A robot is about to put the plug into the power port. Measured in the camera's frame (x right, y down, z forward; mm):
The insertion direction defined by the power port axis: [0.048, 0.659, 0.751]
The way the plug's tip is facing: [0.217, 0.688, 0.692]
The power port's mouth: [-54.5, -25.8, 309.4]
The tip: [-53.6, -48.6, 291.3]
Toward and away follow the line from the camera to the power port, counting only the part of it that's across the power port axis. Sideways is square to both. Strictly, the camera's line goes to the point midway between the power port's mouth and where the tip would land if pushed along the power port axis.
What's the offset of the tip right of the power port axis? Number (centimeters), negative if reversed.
0.36
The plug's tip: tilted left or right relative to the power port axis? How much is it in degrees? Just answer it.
Right, 8°
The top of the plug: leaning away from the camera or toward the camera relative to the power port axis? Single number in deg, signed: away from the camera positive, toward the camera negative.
6
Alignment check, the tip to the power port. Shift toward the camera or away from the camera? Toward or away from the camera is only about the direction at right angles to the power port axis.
Toward
